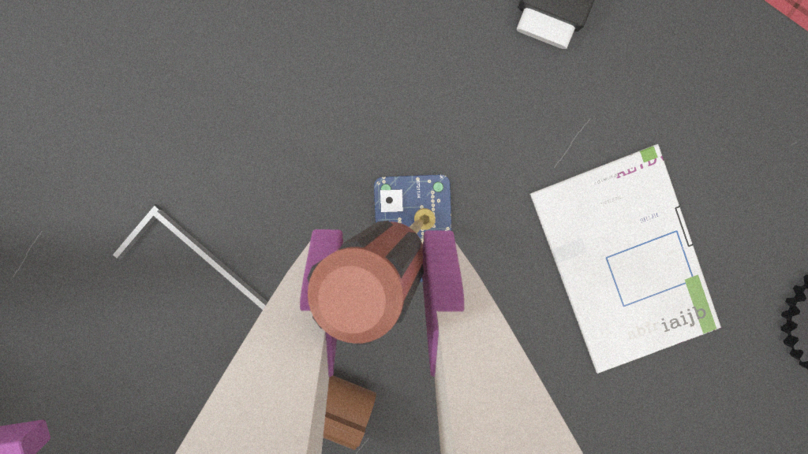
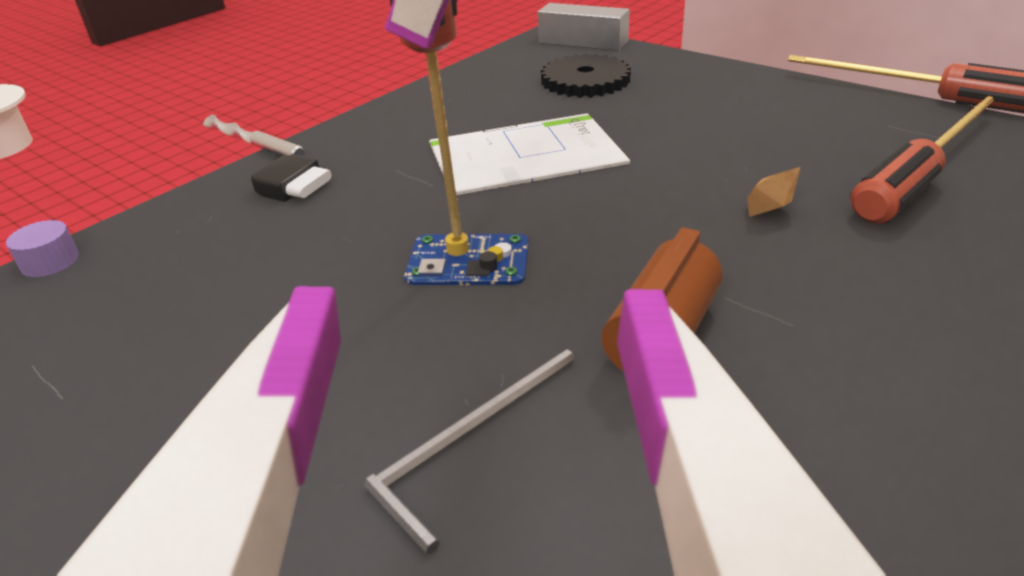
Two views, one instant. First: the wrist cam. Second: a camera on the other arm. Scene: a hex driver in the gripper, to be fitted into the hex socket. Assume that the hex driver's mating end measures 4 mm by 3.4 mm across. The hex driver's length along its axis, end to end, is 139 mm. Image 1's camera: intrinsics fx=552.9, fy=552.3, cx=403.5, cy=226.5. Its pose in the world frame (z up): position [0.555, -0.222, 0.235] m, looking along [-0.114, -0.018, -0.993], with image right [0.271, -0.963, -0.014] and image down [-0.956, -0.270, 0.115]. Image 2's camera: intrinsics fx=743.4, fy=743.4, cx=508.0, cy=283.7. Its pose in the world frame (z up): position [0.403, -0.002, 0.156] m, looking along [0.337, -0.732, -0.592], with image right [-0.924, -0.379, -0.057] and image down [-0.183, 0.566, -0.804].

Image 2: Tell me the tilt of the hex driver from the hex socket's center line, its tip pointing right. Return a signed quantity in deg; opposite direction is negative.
1.4

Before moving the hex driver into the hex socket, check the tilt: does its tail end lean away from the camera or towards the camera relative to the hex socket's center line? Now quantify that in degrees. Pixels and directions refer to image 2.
Towards, 6.1 degrees

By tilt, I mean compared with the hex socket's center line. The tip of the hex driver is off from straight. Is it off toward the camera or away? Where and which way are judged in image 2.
away

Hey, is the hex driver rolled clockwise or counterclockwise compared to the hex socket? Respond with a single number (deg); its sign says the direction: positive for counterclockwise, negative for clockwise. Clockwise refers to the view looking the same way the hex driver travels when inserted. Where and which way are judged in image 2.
-3.1

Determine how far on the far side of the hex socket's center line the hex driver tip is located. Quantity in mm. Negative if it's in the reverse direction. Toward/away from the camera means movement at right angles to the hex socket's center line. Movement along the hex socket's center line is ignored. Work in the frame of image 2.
-2.6

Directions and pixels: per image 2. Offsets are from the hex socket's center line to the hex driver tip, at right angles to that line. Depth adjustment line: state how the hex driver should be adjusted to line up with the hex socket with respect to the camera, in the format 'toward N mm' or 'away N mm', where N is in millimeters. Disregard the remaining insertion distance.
away 2.6 mm
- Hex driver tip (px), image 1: (419,222)
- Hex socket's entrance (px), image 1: (424,219)
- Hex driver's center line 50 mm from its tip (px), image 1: (406,238)
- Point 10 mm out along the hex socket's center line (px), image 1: (425,221)
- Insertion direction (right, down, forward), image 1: [0.01, -0.11, 0.99]
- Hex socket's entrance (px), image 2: (456,238)
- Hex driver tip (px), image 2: (457,234)
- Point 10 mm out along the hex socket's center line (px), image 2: (454,217)
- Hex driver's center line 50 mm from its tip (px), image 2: (442,129)
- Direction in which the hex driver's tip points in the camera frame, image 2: [0.07, 0.73, 0.68]
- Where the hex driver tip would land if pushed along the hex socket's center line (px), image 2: (458,241)
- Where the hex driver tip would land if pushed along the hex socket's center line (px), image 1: (419,222)
